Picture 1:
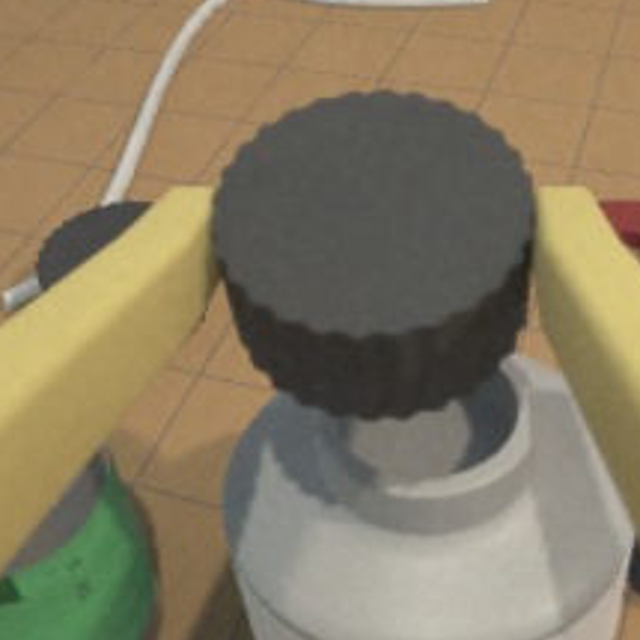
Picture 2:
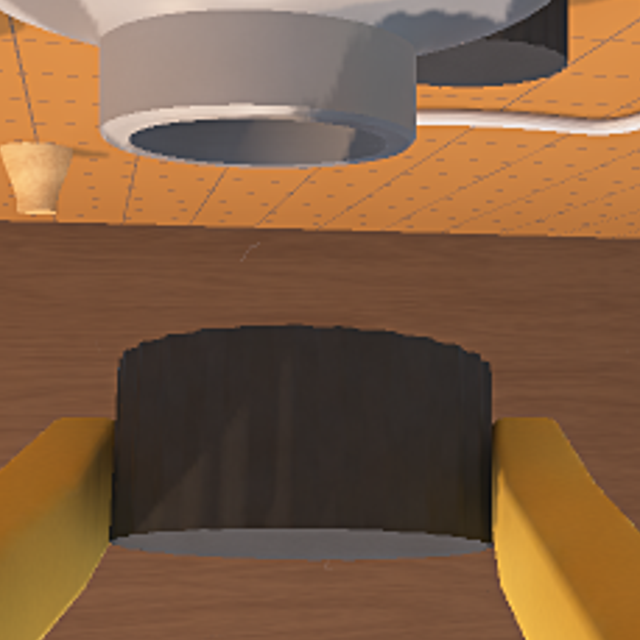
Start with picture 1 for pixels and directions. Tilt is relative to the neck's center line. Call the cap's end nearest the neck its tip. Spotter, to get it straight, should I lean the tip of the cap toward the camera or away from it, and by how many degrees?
Toward the camera, 12°
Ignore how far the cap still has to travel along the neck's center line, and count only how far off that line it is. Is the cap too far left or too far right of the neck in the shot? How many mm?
Left, 5.9 mm
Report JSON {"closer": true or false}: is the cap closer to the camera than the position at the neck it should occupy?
{"closer": true}
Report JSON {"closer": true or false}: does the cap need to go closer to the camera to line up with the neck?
{"closer": false}
